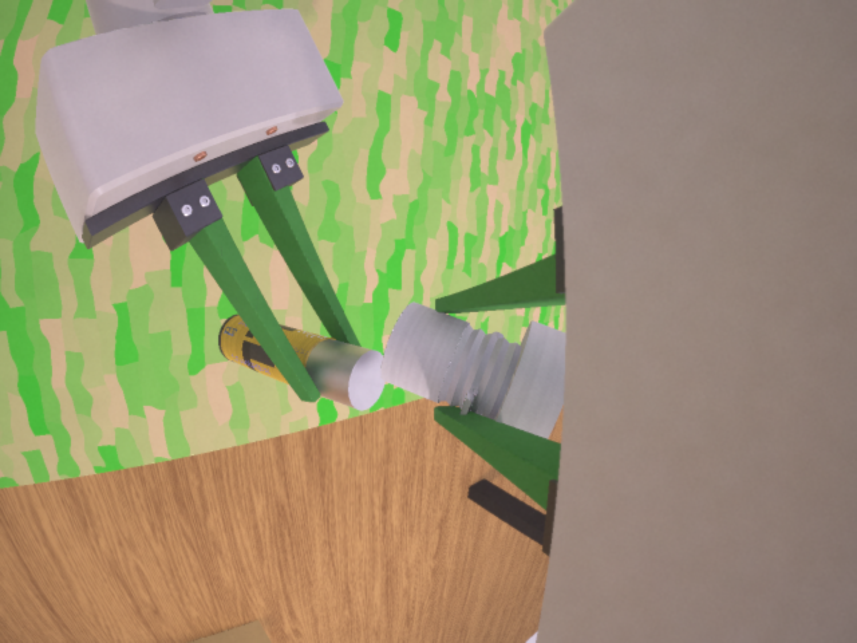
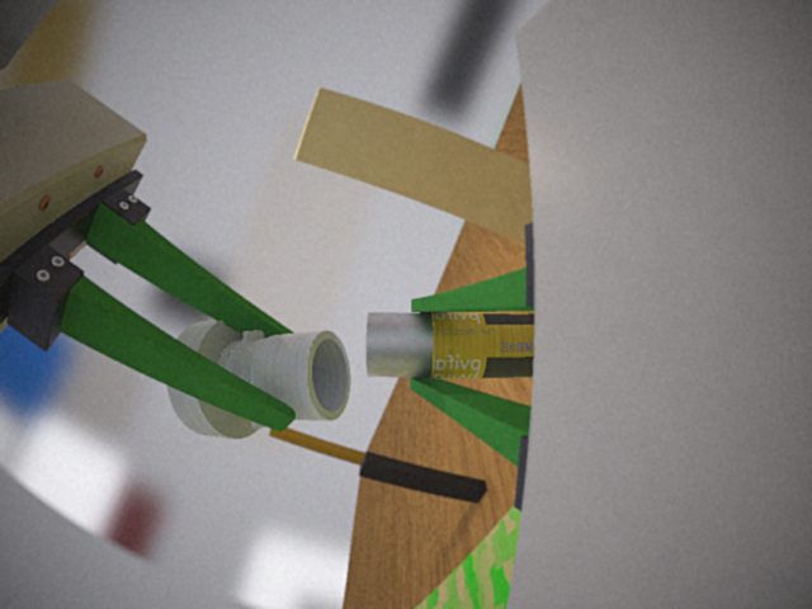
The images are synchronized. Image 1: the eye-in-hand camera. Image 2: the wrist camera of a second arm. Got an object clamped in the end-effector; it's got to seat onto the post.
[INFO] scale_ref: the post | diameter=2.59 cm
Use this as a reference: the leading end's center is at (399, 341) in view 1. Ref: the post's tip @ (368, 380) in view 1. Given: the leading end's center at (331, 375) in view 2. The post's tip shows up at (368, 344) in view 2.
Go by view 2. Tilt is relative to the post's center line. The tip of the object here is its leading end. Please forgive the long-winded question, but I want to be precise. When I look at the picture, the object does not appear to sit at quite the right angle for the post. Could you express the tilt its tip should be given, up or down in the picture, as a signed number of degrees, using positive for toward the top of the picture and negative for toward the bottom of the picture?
-5°
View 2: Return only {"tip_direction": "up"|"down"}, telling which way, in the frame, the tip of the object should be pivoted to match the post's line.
{"tip_direction": "down"}
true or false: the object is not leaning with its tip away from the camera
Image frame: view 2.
true
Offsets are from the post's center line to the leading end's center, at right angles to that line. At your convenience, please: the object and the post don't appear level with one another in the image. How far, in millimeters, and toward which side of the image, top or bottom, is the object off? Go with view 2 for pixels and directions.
Toward the bottom, 12 mm
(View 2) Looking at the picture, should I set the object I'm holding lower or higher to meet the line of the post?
higher
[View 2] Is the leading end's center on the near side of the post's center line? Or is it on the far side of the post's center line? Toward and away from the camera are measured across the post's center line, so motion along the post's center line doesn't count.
Near side
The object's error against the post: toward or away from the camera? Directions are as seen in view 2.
Toward
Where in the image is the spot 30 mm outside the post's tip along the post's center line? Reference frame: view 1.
(431, 399)
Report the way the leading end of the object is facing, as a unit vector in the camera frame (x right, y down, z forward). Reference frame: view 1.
[-0.92, -0.35, 0.19]
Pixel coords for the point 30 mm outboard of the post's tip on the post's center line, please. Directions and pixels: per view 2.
(295, 342)
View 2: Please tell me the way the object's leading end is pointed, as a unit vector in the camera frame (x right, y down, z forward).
[0.95, -0.12, -0.29]
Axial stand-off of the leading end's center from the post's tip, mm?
12 mm
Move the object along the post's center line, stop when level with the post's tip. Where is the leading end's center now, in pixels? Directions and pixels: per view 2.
(365, 376)
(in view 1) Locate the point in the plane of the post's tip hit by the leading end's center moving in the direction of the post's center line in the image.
(374, 335)
